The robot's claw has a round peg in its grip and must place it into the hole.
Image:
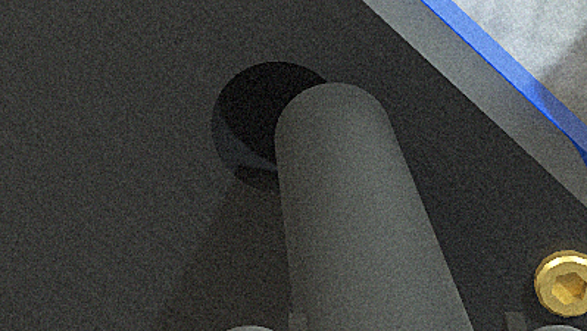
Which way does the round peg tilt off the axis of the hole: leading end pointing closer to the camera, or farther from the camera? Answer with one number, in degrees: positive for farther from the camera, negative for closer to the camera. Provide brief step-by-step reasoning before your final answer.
Leading end at (331,132)
30 mm back along its center line: (379,320)
If it were straight, that would be at (293,276)
The difference has a component of 16.1 px farther from the camera
At about 16.83 px/mm, that's 16.1 / 16.83 = 1.0 mm
Its rear end leans asin(1.0 / 30) = 2° that way, so its leading end points closer to the camera
=> -2

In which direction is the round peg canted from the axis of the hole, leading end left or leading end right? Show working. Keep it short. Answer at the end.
Leading end at (331,132)
30 mm back along its center line: (379,320)
If it were straight, that would be at (293,276)
The difference has a component of 96.4 px right
At about 18.29 px/mm, that's 96.4 / 18.29 = 5.3 mm
Its rear end leans asin(5.3 / 30) = 10° that way, so its leading end points left
=> left

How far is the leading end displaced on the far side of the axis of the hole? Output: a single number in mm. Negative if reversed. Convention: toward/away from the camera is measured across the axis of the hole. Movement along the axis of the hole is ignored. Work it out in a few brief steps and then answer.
Leading end at (331,132), hole at (278,128)
Gap along the axis ≈ 2.0 mm
Pushed straight in, it lands at (333,126)
Its miss has a component of 20.3 px closer to the camera
Scale that way ≈ 11.81 px/mm
Offset = 20.3 / 11.81 = 1.7 mm
=> -1.7
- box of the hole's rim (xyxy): [211, 61, 346, 193]
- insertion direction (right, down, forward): [0.13, -0.27, 0.95]
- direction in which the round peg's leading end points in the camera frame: [-0.03, -0.35, 0.93]
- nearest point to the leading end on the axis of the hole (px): (275,134)
